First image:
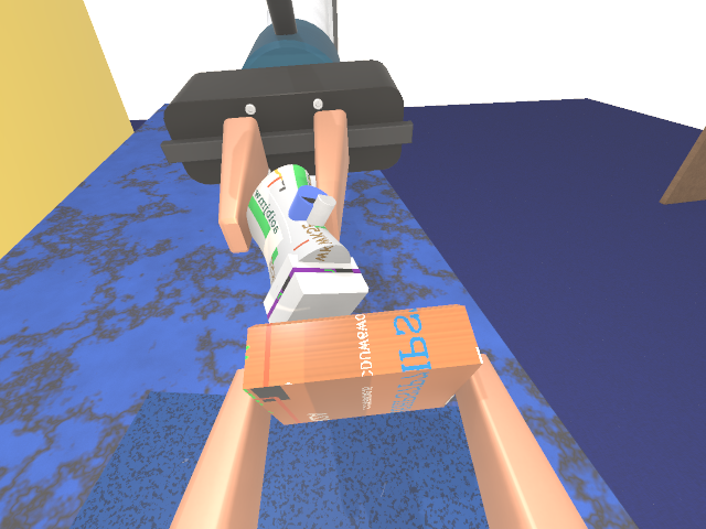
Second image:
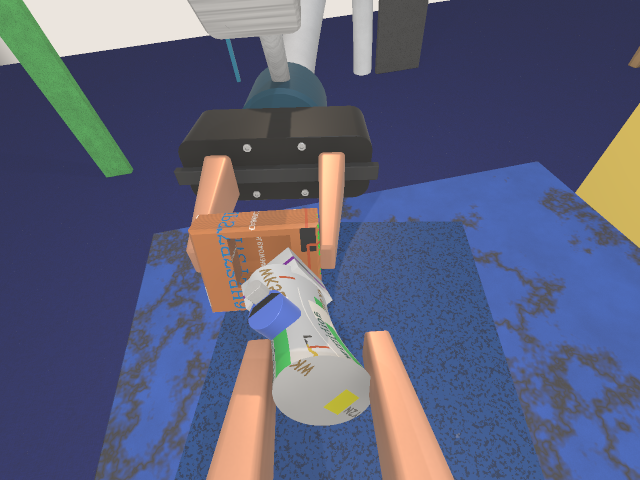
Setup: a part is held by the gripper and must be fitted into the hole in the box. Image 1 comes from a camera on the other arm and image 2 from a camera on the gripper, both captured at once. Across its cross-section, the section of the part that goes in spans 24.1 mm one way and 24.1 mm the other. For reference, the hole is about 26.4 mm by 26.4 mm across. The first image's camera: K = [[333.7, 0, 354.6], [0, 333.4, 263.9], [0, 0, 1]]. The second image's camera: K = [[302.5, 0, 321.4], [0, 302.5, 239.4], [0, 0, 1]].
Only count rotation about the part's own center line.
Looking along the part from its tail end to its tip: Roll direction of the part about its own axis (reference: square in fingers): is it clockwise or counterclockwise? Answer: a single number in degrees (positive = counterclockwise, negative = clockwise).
31.9
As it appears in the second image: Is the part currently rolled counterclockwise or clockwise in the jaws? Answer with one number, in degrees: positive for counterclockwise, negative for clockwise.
31.9
